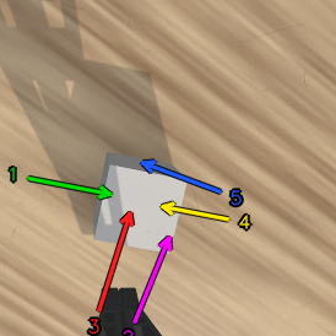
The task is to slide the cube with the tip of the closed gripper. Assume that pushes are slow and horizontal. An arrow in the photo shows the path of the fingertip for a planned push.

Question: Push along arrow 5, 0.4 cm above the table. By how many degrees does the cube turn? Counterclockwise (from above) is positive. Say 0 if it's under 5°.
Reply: 45
